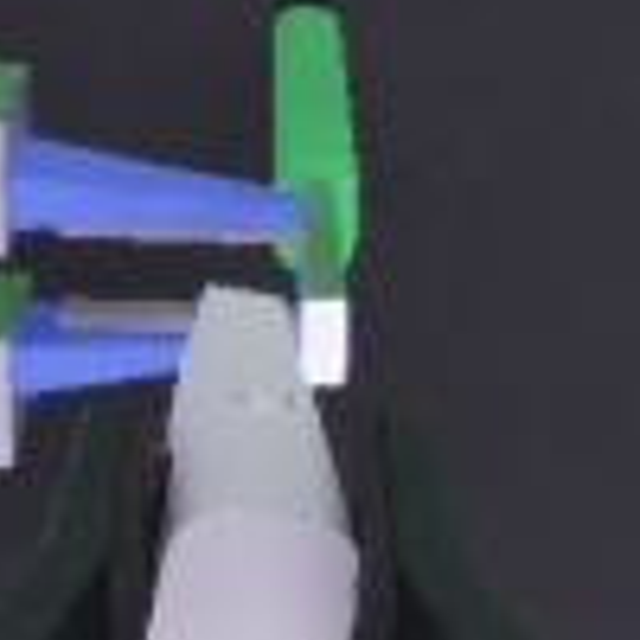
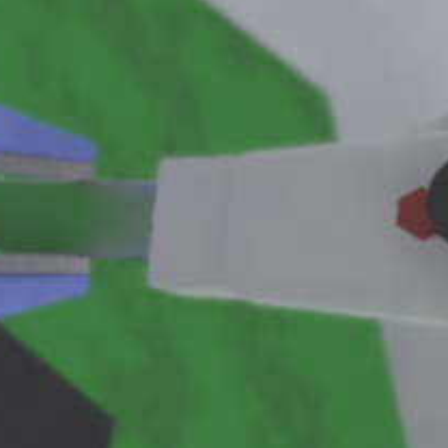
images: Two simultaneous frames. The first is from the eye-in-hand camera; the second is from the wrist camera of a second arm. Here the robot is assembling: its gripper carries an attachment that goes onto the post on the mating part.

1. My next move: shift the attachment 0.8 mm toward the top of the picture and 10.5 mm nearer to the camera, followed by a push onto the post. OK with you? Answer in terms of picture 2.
Not yet. That move goes the wrong way. Tilt the attachment's rear end 2 deg toward the bottom of the picture and 2 deg nearer to the camera, pivoting on its leading end. Twist it 10 deg anticlockwise, as seen from its rear end. Move the attachment 0.8 mm toward the top of the picture and 10.5 mm further from the camera. Then guide it straight on.

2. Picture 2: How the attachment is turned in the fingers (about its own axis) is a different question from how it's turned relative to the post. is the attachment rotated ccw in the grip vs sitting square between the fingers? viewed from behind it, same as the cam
no

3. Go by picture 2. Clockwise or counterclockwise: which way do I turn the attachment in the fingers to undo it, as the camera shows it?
counterclockwise

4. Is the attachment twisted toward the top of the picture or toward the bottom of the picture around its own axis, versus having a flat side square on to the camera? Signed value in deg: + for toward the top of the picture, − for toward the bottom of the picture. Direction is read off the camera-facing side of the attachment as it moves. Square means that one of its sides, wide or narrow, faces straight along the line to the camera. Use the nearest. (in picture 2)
11

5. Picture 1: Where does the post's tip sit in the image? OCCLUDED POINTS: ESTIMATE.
[324, 342]

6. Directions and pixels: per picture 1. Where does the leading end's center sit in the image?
[232, 351]

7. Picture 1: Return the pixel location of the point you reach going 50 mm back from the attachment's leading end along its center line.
[246, 566]

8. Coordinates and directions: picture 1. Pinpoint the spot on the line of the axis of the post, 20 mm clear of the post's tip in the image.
[329, 422]

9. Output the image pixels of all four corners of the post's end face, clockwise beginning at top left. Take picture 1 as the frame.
[305, 299], [347, 300], [342, 383], [301, 382]

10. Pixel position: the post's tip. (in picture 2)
[207, 223]

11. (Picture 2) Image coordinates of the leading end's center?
[171, 228]

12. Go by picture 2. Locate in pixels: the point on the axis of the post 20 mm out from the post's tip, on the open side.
[355, 230]

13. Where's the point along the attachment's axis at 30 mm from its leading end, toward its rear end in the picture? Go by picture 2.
[422, 230]

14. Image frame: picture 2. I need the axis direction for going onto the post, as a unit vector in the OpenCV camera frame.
[-0.79, -0.04, 0.61]

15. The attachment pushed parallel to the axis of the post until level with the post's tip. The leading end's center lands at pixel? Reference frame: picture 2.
[161, 228]

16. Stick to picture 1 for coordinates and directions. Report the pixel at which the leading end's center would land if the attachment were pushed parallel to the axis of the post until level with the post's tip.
[232, 345]
